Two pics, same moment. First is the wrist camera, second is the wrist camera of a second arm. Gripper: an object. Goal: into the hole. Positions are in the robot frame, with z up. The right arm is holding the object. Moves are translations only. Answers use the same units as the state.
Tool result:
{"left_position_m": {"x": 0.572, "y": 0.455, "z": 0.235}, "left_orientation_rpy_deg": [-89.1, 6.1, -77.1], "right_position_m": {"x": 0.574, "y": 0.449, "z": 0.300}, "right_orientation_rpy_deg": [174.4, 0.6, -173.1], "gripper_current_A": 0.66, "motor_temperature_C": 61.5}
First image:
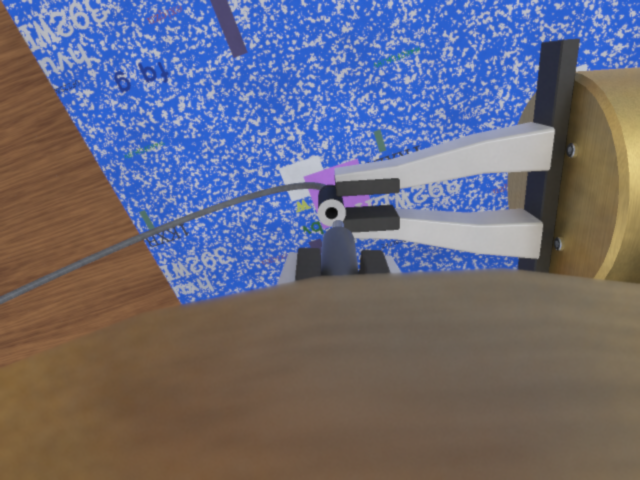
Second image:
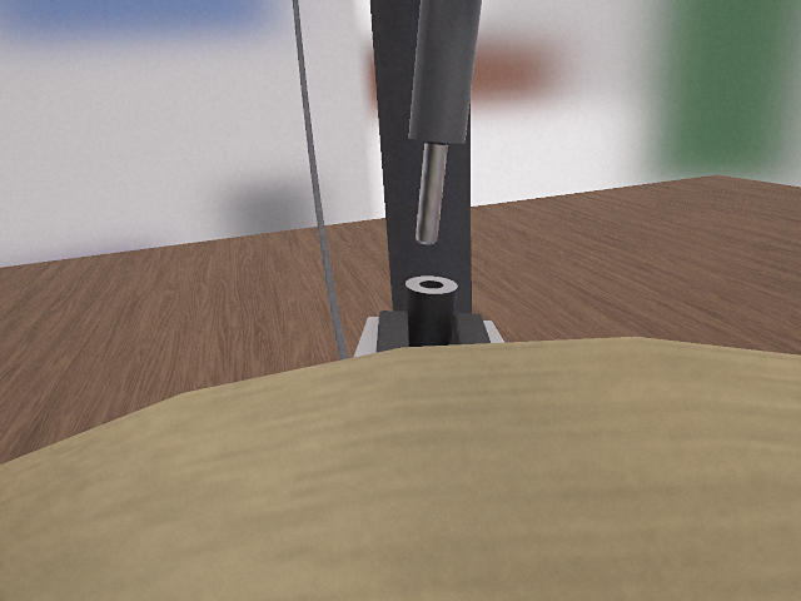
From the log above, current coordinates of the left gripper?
{"x": 0.572, "y": 0.455, "z": 0.235}
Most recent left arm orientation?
[-89.1, 6.1, -77.1]
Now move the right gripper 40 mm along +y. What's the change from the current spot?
{"x": 0.000, "y": 0.040, "z": 0.000}
